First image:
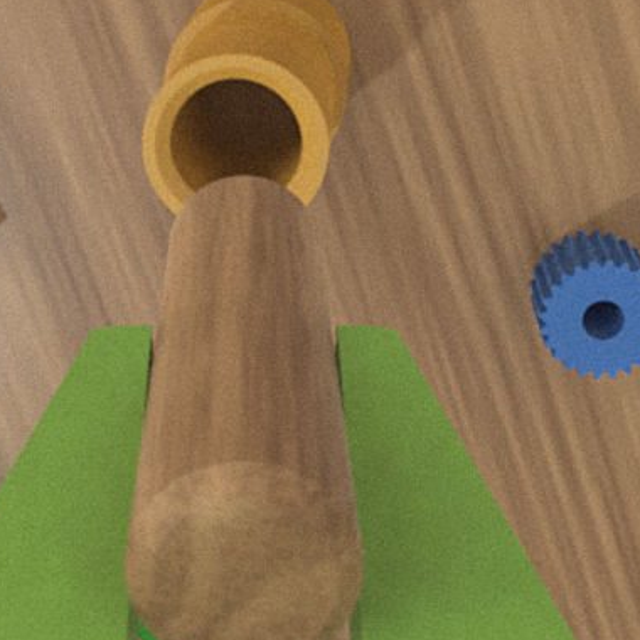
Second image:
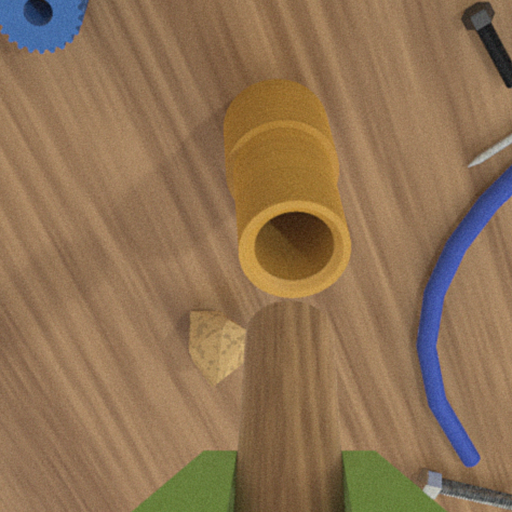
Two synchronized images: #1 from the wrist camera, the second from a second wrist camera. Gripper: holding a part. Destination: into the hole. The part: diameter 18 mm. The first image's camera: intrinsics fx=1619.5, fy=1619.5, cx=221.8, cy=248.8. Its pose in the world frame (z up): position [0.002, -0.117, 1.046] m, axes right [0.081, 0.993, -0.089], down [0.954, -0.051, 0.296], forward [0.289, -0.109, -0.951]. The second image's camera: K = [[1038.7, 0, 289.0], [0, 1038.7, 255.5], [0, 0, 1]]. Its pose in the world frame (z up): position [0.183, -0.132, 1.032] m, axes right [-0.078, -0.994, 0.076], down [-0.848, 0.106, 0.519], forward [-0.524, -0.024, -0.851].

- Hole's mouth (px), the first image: (235, 147)
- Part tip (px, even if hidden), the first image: (244, 242)
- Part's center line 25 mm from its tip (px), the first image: (244, 316)
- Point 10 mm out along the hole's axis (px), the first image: (229, 164)
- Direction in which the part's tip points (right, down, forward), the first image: [0.01, -0.32, 0.95]
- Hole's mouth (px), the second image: (295, 250)
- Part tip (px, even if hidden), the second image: (289, 332)
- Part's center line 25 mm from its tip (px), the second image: (289, 409)
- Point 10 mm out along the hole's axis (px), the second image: (298, 273)
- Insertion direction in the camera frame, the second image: [-0.08, -0.52, 0.85]
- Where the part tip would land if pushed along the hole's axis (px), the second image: (277, 240)
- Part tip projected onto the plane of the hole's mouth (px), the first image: (263, 167)

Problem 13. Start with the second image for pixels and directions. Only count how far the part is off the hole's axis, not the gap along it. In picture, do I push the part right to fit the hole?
Yes

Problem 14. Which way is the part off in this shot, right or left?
It's off to the left.

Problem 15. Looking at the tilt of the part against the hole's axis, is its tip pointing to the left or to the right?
Right

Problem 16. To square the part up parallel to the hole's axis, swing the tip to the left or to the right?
Left

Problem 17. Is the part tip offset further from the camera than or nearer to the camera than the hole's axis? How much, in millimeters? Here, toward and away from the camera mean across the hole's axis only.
Nearer, 3 mm

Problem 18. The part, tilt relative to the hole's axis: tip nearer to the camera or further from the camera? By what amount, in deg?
Further, 2 degrees

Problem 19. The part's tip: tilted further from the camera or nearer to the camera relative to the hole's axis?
Further

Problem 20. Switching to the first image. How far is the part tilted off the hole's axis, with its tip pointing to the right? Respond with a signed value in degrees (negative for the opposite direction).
-4

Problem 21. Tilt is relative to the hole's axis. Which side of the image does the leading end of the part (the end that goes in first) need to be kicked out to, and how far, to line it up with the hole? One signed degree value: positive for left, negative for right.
-4°
